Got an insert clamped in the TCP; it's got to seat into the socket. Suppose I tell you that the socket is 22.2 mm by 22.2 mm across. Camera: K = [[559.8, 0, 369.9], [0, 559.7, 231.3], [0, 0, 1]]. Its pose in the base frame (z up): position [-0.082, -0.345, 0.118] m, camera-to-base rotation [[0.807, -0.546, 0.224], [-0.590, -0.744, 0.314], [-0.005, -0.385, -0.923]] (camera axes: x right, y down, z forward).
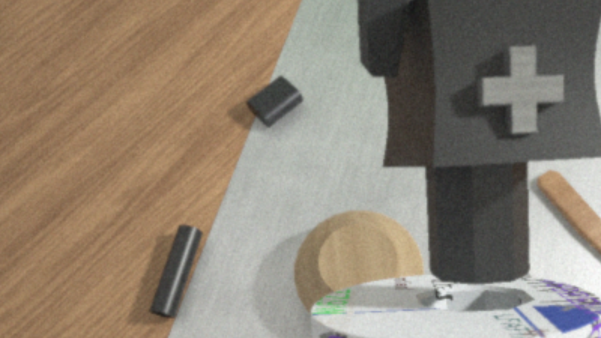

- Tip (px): (478, 274)
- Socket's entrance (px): (473, 297)
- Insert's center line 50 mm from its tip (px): (471, 30)
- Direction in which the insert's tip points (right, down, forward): [0.05, 0.99, 0.12]
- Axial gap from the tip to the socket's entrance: 5.4 mm
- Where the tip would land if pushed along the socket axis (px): (479, 299)

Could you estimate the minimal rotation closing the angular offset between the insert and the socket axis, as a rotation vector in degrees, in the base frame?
[-1, 0, 0]

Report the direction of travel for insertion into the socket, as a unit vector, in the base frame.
[-0.48, -0.74, -0.48]

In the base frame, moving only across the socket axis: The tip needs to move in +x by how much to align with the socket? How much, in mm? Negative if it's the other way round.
0.0

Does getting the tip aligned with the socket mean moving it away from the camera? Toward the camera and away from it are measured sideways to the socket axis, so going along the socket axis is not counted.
Yes

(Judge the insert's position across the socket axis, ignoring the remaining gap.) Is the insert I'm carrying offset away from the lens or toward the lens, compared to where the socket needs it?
It's offset toward the lens.

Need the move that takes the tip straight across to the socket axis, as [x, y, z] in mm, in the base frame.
[0.0, 1.5, -2.3]

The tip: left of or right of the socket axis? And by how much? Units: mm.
Right, 1.3 mm

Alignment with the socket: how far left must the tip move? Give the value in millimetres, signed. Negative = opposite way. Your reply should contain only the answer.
+1.3
